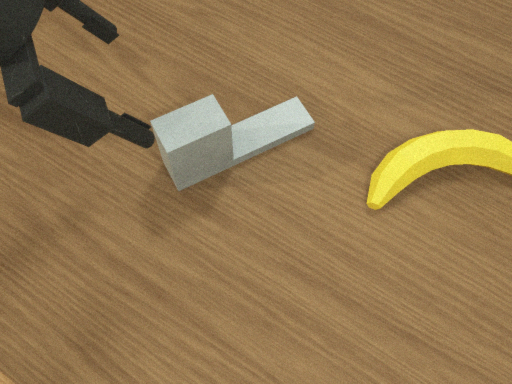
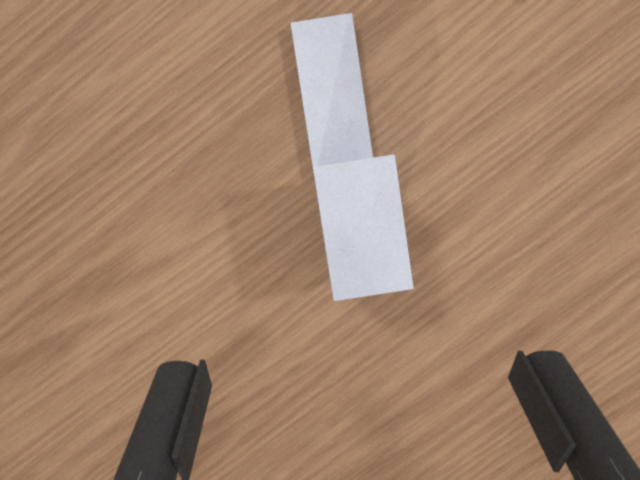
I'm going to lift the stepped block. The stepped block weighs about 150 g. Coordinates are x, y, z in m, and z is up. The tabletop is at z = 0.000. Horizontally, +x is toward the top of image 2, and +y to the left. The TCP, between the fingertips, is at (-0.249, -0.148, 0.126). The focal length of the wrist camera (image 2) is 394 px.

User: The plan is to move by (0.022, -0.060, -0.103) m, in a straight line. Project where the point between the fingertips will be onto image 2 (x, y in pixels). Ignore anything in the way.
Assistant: (454, 251)

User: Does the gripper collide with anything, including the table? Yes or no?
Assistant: Yes
